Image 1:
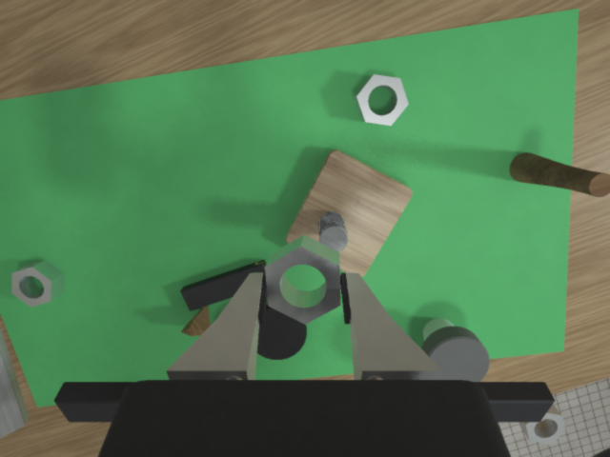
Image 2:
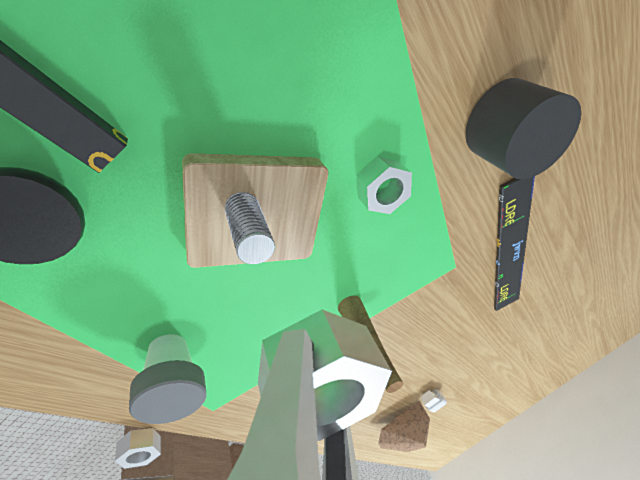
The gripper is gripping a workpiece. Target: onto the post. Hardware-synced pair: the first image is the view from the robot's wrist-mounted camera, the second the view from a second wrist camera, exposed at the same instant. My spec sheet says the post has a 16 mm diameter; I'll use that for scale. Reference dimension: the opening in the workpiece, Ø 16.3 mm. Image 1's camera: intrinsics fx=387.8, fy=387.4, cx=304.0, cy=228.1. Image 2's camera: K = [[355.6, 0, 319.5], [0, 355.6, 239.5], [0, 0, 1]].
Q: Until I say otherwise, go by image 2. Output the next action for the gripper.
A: Tilt the workpiece's tail end 4° farther from the camera, pivoting on its leading end. Shift the workpiece 5 mm left and 14 mm farther from the camera. Then push it straight on.
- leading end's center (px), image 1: (306, 271)
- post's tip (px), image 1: (333, 239)
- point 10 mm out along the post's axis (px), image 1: (334, 245)
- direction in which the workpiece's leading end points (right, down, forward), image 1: [0.09, -0.28, 0.96]
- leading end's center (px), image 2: (311, 353)
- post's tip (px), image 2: (256, 249)
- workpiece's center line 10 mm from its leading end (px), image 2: (325, 388)
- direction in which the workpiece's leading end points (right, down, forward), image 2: [-0.31, -0.54, 0.78]
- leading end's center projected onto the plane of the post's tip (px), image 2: (258, 217)
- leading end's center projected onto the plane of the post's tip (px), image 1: (308, 227)

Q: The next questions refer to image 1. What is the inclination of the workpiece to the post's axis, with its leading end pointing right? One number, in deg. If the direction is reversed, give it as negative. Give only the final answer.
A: 4

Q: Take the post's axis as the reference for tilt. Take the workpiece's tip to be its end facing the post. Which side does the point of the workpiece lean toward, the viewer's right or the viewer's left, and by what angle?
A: The viewer's right, 4°
